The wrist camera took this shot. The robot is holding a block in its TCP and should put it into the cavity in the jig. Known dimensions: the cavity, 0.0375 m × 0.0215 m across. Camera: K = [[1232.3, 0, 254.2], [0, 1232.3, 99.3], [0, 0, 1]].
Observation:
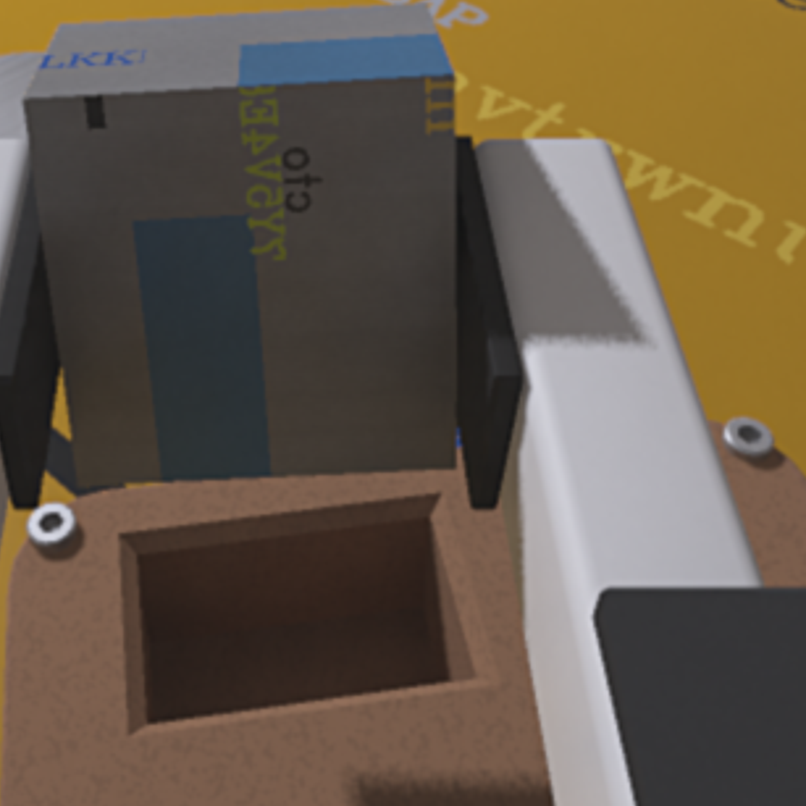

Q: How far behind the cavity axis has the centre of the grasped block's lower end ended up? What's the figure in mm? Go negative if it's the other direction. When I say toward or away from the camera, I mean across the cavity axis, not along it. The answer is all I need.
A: -0.6

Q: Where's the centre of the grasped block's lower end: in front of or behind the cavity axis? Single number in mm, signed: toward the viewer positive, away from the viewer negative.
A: +0.6

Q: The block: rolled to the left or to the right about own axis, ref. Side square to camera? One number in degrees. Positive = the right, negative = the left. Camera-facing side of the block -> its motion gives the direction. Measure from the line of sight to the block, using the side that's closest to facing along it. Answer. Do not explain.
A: -2.6

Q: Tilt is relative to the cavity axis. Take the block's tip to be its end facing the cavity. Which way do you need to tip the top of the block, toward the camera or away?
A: toward

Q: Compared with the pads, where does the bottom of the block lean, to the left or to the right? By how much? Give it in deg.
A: right, 3.7°

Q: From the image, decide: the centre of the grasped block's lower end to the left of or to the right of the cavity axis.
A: left

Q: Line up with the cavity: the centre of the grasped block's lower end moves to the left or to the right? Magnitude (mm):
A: right, 3.1 mm

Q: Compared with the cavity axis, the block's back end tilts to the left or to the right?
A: left

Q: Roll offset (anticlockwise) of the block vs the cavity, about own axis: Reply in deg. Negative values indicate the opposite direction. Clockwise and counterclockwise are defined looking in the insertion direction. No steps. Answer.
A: -7.3
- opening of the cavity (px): (298, 604)
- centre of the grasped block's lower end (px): (266, 415)
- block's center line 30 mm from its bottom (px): (246, 144)
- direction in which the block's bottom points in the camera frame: [0.06, 0.93, 0.37]
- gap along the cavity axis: 34.8 mm
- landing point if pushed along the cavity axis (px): (272, 609)
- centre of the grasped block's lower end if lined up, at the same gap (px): (297, 409)
